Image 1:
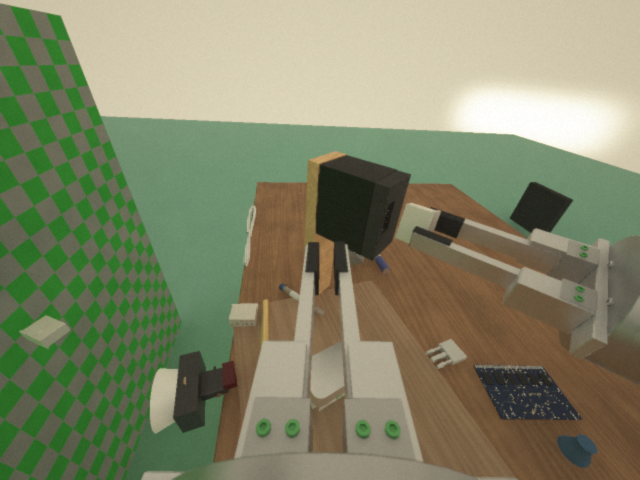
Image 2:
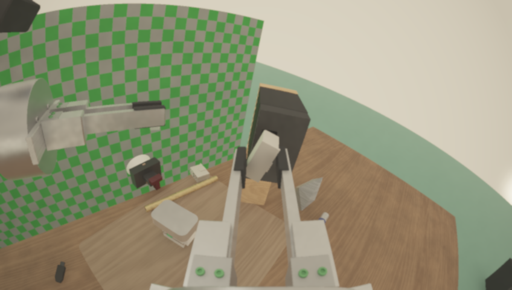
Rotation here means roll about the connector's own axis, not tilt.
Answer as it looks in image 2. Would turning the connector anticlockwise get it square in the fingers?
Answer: yes
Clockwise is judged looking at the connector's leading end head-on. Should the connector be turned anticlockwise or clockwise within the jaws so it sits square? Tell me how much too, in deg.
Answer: 28.2° clockwise
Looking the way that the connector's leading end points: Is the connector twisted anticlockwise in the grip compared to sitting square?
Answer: no
